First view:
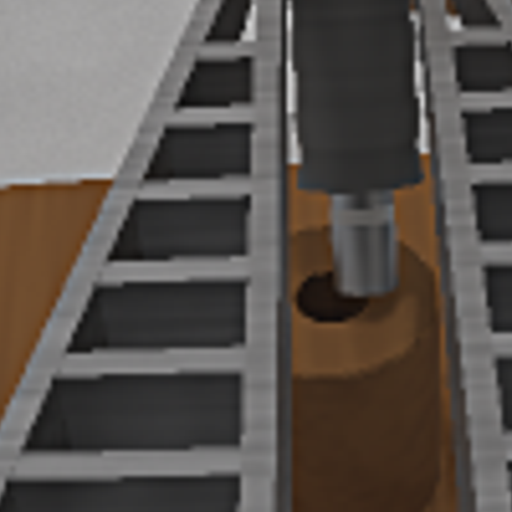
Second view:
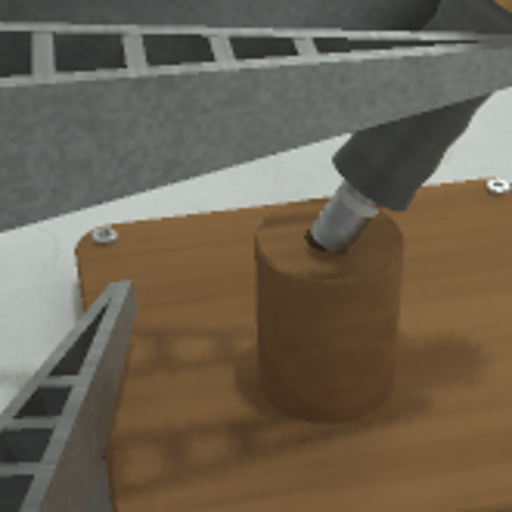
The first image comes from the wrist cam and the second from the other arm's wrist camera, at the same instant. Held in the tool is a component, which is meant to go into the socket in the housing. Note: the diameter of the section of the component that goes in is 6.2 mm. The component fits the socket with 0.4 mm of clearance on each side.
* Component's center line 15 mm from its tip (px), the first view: (358, 134)
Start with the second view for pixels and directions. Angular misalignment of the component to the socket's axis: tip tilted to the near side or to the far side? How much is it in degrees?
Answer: 8.0° to the near side
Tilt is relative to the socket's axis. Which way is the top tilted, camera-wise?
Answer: Away from the camera.
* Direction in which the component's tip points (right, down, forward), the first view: [0.06, 1.00, 0.03]
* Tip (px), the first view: (366, 288)
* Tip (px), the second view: (328, 240)
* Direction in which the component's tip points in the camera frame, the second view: [-0.54, 0.73, 0.42]
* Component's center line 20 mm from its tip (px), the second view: (411, 124)
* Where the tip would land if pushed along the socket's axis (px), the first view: (367, 301)
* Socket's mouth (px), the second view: (329, 236)
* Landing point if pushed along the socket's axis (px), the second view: (328, 250)
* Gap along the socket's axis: 2 mm
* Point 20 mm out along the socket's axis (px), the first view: (320, 140)
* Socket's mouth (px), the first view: (331, 296)
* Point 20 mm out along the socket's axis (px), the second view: (332, 109)
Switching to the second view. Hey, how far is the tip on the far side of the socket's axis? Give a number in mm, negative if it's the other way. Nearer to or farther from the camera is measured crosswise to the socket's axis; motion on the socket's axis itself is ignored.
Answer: -4
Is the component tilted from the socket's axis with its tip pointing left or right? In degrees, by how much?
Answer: 31.5° left
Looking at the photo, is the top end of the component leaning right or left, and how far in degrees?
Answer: Right, 31.5°
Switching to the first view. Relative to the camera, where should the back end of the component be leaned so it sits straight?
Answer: Toward the camera
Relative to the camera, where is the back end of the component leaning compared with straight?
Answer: Away from the camera
